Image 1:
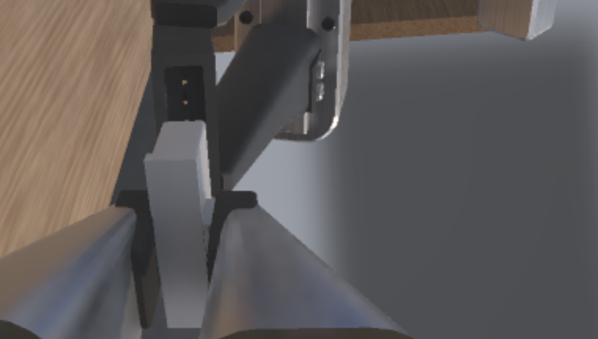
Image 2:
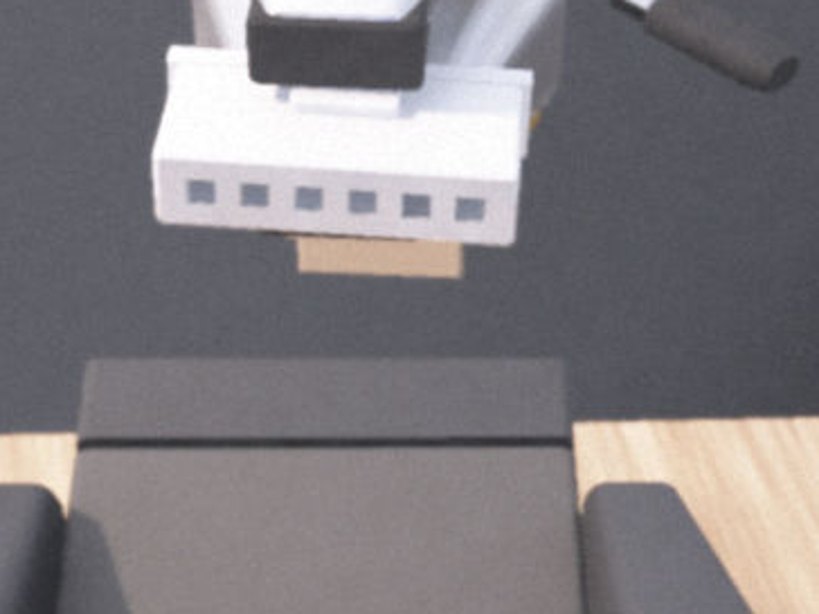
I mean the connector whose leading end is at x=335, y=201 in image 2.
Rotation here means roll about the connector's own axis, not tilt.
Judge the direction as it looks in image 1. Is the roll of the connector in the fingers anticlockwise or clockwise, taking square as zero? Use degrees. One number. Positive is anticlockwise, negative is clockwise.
+2

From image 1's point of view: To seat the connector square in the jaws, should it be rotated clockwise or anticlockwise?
clockwise

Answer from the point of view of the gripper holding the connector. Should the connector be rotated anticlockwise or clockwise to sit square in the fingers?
clockwise

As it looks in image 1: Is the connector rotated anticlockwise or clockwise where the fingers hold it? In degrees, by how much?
anticlockwise, 2°
